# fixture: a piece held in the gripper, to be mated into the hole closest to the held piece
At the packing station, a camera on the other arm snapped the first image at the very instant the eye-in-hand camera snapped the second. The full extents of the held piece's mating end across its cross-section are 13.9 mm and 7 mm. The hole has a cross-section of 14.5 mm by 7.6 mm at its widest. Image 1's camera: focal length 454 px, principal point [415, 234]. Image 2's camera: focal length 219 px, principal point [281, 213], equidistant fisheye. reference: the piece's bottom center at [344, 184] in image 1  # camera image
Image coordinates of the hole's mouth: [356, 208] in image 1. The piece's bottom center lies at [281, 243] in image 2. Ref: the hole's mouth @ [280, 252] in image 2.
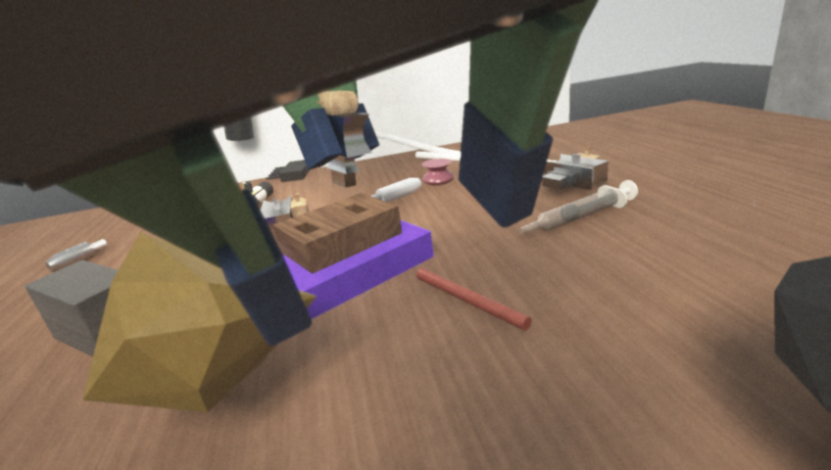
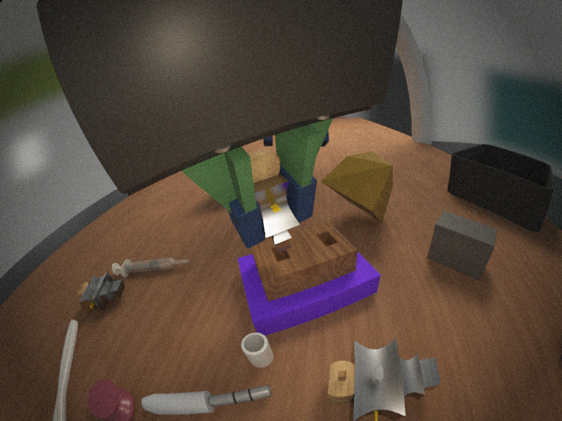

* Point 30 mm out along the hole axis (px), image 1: [346, 154]
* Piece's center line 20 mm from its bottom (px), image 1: [340, 148]
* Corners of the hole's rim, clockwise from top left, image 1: [343, 207], [355, 203], [369, 208], [358, 213]
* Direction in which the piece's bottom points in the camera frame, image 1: [0.03, 0.93, 0.37]
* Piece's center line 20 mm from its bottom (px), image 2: [271, 210]
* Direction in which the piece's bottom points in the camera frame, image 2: [0.24, 0.86, 0.46]
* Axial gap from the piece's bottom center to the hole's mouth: 12 mm
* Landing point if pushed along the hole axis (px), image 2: [284, 260]
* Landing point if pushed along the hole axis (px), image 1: [348, 204]
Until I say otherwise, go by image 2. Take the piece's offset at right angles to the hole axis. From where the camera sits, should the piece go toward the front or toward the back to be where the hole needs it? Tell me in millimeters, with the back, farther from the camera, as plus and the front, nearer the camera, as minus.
+9 mm
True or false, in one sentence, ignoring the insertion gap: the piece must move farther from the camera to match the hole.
True, it must move farther from the camera.
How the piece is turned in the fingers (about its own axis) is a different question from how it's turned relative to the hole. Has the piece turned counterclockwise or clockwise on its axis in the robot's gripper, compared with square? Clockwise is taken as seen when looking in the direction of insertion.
Clockwise
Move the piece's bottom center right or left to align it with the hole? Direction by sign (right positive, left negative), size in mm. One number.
-2
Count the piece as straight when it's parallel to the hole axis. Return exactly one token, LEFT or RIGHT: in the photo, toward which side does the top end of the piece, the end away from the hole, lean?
LEFT
